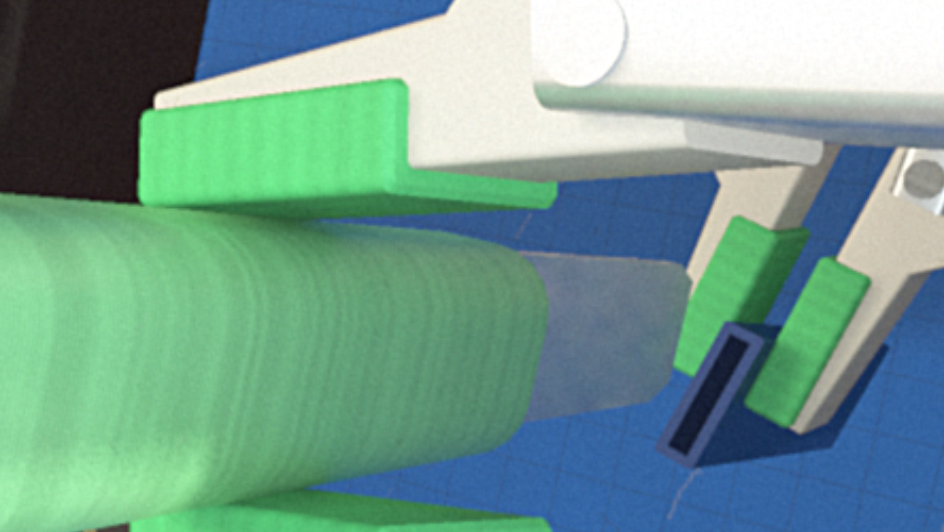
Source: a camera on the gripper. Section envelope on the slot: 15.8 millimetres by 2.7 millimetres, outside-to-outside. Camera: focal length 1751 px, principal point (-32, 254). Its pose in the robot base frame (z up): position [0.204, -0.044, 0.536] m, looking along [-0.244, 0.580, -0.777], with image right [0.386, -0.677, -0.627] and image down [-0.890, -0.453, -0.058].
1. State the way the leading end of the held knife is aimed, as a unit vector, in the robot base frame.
[0.01, 0.05, -1.00]
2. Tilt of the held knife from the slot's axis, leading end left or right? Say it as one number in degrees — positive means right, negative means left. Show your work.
Leading end at (677, 330)
50 mm back along its center line: (521, 338)
If it were straight, that would be at (505, 319)
The difference has a component of 15.5 px right
At about 11.31 px/mm, that's 15.5 / 11.31 = 1.4 mm
Its tail end leans asin(1.4 / 50) = 2° that way, so its leading end points left
Final answer: -2
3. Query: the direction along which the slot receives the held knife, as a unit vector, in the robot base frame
[0.00, 0.01, -1.00]
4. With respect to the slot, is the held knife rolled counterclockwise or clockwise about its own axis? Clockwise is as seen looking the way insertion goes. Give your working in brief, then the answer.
Across its leading end, its midline runs from (665, 380) to (689, 280)
Matched to the slot, that would run from (652, 375) to (702, 285)
So it's rolled about 15° counterclockwise
Final answer: Counterclockwise
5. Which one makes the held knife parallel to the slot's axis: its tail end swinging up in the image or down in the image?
Up
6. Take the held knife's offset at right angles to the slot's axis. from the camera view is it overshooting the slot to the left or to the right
to the right
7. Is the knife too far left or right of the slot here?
right
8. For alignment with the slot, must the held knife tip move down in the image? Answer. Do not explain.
Yes
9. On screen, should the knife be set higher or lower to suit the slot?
lower
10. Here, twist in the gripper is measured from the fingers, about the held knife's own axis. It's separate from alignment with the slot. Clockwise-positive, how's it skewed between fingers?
+13°
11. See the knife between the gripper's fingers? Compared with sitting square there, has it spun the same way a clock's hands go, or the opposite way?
It has spun the same way as a clock's hands, by 13°.
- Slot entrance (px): (708, 395)
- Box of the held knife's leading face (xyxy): [661, 279, 693, 381]
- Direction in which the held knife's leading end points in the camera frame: [0.59, 0.02, 0.80]
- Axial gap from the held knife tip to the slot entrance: 25.9 mm
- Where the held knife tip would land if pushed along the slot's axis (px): (741, 334)
